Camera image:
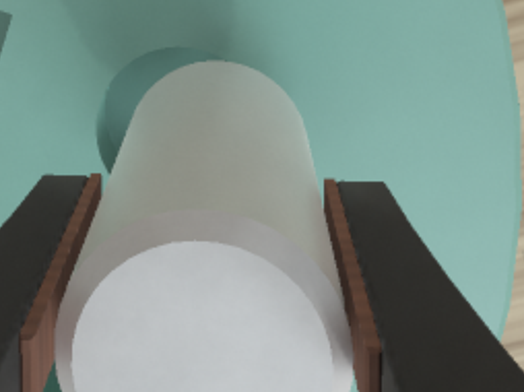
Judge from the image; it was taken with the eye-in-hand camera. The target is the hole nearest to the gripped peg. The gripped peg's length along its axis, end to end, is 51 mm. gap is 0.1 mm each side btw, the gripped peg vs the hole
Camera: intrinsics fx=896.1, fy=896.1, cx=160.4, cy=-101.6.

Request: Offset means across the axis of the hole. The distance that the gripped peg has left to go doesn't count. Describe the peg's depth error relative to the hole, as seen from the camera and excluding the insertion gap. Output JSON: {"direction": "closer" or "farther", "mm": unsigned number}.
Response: {"direction": "closer", "mm": 0.6}
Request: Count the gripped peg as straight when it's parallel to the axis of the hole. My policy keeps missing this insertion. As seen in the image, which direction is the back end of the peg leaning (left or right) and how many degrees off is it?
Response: Left, 2 degrees
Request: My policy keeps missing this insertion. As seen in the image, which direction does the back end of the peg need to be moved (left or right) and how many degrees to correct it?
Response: Right, 2 degrees
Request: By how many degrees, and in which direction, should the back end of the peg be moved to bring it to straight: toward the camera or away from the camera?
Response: 3°, toward the camera
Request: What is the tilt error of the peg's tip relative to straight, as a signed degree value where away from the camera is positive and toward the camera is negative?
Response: -3°
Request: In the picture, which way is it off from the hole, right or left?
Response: right
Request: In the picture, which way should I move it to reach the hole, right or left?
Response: left
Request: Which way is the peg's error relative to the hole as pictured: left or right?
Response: Right
